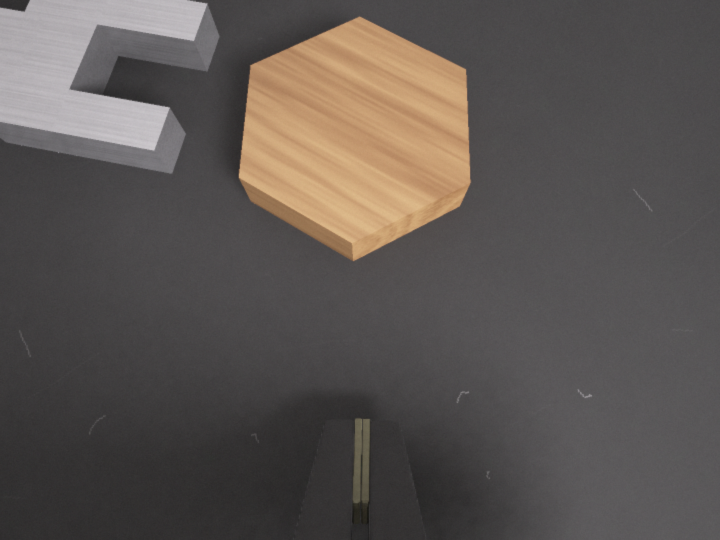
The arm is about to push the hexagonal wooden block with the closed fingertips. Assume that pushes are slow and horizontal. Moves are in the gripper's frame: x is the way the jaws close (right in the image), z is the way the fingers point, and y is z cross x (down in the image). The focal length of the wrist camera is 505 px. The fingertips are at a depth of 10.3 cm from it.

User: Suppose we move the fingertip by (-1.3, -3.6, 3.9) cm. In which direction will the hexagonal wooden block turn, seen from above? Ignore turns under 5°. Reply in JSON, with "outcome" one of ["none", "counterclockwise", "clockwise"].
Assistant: {"outcome": "clockwise"}

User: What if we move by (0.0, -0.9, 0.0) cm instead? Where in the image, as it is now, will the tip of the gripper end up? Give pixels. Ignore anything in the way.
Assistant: (364, 397)

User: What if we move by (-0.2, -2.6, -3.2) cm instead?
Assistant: (342, 483)
